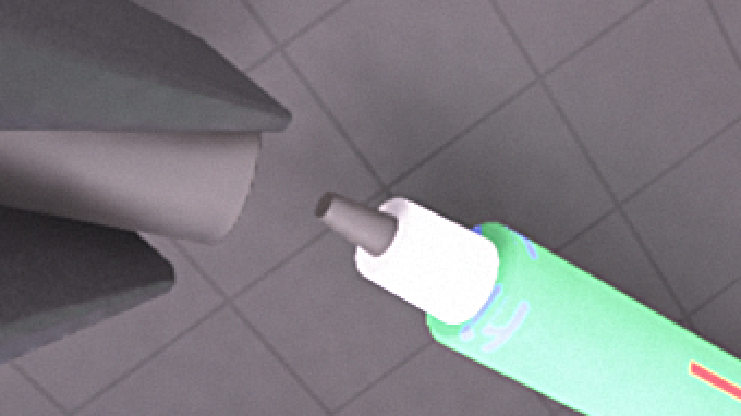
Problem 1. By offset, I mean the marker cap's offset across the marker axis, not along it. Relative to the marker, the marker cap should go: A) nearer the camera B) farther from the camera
B
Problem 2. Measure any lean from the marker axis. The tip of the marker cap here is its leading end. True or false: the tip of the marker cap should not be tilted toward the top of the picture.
True
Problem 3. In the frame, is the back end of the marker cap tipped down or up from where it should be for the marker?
down
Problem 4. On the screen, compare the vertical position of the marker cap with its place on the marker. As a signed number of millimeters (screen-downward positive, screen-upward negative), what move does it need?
-1.2 mm
